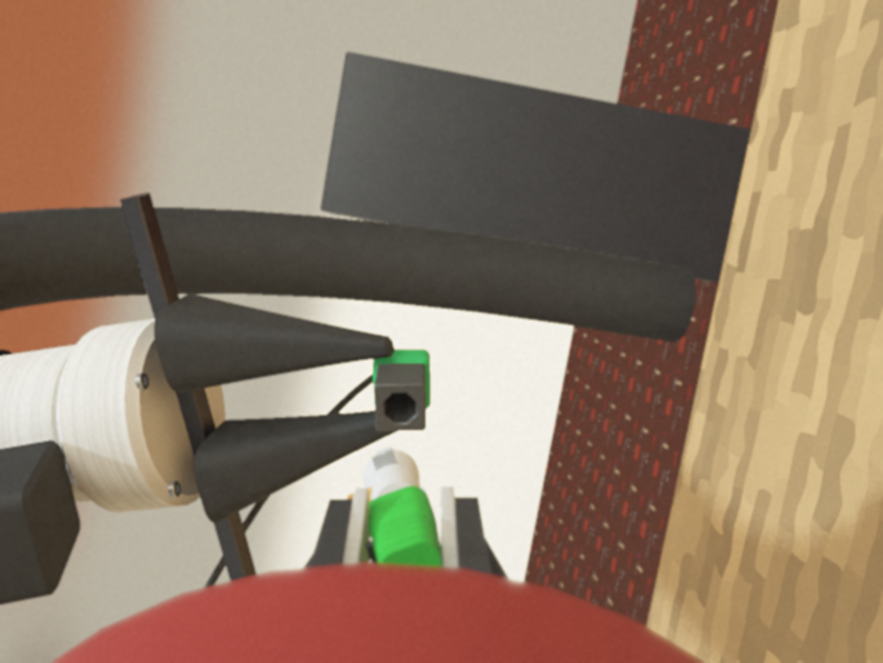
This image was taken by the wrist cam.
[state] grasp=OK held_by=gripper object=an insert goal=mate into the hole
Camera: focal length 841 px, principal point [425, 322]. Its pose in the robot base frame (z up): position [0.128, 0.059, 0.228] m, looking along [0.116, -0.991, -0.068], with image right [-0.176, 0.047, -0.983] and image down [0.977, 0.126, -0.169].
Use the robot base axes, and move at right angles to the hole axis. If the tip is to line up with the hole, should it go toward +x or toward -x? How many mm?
2.1 mm -x
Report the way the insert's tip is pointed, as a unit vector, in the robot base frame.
[0.11, -0.99, 0.02]
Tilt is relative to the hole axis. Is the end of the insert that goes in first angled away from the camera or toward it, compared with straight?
away
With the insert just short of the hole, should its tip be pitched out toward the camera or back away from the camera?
Out toward the camera
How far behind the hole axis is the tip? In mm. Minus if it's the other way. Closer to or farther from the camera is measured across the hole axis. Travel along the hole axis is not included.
2.0
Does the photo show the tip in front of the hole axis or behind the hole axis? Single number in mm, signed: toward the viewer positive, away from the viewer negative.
-2.0
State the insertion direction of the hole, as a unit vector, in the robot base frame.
[-0.18, -0.98, -0.02]
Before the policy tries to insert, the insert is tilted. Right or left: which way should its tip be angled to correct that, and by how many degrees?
Right, 4 degrees
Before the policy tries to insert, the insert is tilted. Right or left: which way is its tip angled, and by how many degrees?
Left, 4 degrees
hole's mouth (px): [400, 408]
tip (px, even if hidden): [388, 463]
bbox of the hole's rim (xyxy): [383, 393, 416, 423]
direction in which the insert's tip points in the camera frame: [-0.09, -0.03, 1.00]
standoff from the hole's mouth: 29.4 mm
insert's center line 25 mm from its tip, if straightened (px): [383, 517]
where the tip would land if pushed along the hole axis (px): [393, 414]
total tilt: 16°
